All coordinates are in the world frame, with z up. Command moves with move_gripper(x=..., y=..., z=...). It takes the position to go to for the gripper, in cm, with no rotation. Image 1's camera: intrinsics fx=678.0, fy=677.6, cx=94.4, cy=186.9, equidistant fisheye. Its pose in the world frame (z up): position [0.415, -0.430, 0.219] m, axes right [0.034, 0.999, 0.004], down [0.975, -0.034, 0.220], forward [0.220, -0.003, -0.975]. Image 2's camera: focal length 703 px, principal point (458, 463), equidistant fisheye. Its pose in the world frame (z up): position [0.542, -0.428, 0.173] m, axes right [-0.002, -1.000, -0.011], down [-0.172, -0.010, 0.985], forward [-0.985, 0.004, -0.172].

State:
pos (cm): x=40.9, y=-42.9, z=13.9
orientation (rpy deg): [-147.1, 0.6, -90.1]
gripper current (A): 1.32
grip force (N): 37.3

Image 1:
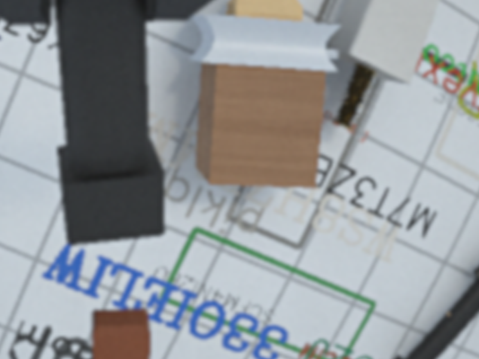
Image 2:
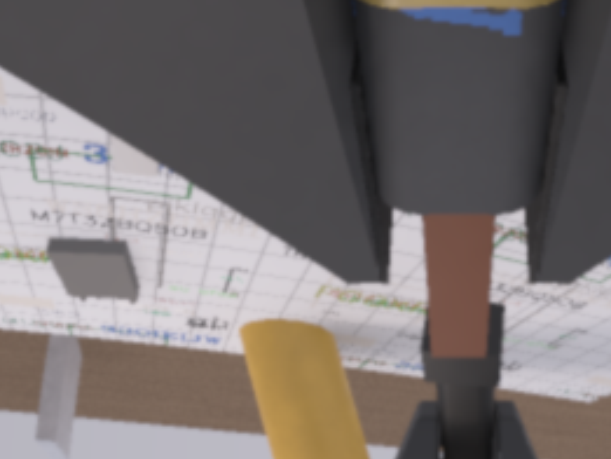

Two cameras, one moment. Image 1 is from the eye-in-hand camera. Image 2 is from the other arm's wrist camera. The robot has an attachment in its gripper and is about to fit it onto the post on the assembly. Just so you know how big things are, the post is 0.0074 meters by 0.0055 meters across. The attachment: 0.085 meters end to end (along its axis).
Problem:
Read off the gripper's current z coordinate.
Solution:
13.9

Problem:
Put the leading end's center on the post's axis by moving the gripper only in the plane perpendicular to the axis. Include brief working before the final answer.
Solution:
Now at x=40.9, y=-42.9, z=13.9
Move by x=0.1, y=0.1, z=0.8
x: 40.9 + 0.1 = 41.0
y: -42.9 + 0.1 = -42.8
z: 13.9 + 0.8 = 14.7
So: move_gripper(x=41.0, y=-42.8, z=14.7)

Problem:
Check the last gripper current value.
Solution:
1.32 A
